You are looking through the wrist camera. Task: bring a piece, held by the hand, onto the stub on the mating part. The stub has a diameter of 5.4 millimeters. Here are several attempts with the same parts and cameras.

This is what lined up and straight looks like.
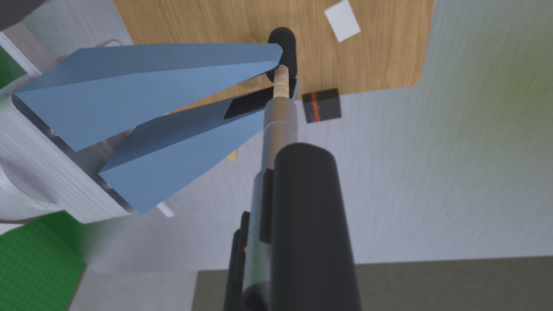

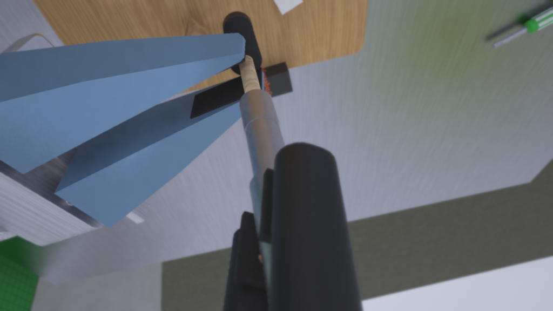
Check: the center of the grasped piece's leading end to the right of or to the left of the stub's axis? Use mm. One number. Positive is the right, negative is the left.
0.1

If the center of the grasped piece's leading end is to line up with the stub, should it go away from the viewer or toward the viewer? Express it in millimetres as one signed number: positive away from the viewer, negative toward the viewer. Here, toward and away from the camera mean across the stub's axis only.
-0.1

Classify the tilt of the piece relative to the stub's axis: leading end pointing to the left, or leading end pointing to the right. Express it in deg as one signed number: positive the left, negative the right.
0

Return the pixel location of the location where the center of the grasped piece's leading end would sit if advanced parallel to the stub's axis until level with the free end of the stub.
[253, 91]

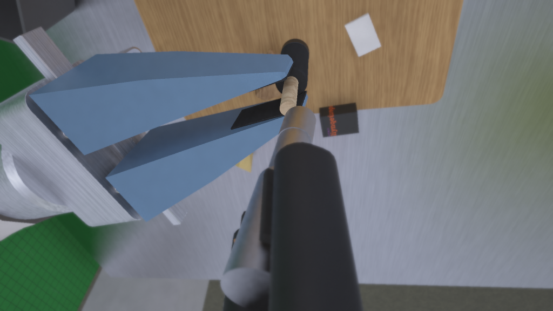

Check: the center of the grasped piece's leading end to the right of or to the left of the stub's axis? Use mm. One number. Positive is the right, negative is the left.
4.5

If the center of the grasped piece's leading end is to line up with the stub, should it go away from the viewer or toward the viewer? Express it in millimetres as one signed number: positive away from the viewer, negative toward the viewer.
-1.7

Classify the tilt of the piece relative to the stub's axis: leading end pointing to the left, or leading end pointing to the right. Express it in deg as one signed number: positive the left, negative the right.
-5

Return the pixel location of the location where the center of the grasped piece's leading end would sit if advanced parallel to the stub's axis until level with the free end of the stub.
[300, 114]

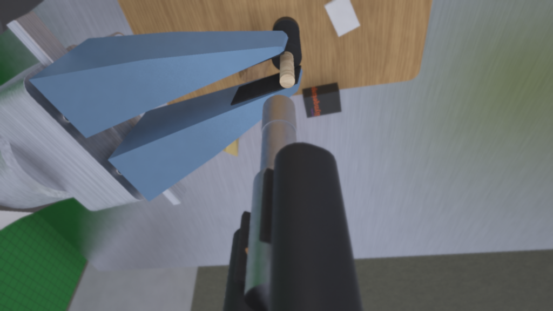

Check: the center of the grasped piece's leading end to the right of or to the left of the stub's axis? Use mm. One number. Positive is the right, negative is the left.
-2.9

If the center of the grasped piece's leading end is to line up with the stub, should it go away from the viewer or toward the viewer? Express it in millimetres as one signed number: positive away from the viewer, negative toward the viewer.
-1.2

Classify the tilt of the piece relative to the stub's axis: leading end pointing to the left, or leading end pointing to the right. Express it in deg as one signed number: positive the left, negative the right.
1

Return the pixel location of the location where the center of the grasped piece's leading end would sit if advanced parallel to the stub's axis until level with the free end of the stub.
[279, 84]

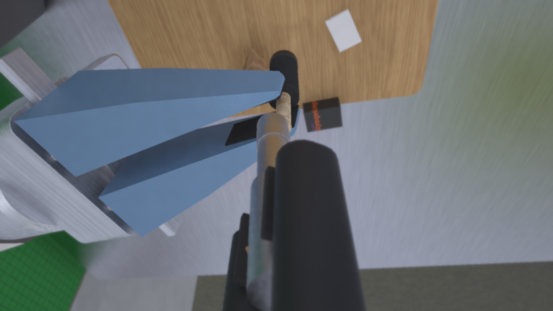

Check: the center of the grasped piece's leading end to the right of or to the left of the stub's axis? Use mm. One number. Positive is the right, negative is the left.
-3.7

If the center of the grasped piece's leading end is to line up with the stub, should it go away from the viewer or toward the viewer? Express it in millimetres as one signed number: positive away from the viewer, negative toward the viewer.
1.2

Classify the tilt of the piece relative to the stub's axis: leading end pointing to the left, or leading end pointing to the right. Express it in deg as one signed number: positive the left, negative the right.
3

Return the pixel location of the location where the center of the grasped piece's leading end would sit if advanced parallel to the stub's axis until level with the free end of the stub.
[272, 124]

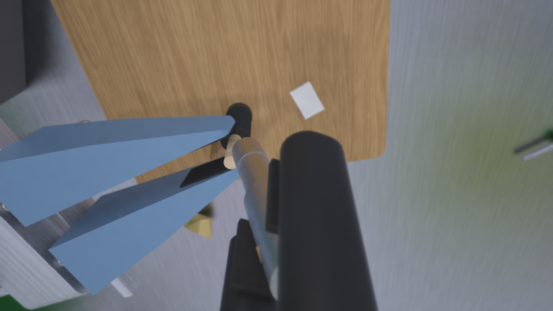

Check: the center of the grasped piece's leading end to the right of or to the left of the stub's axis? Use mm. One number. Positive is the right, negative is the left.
4.9

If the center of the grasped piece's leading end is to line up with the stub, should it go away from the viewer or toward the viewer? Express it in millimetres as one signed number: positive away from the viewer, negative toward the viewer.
6.4

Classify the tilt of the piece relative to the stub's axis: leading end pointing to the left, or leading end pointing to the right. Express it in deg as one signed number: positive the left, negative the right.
11

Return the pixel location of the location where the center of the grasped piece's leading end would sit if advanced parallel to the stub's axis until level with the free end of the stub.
[247, 148]

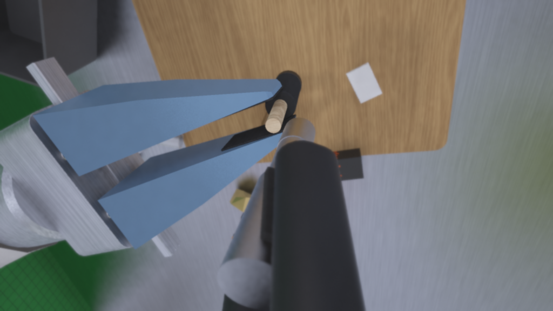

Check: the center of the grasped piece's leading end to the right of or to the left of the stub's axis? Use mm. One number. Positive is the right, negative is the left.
9.2

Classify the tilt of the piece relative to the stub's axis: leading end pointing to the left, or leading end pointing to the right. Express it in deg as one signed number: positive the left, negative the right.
-3

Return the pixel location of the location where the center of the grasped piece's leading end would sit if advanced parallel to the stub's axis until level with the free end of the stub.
[300, 129]

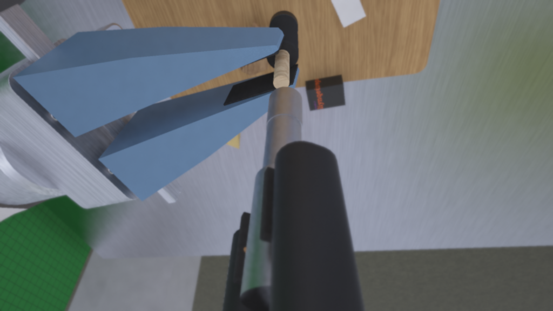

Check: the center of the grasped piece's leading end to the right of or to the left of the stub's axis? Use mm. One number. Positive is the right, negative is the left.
1.6

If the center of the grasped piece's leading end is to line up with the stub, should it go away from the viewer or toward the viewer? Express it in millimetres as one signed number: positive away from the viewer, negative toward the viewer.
-0.6

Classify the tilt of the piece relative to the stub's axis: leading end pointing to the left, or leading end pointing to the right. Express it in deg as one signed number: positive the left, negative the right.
-1

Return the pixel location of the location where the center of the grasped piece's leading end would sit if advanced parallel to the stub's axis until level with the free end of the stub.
[285, 84]
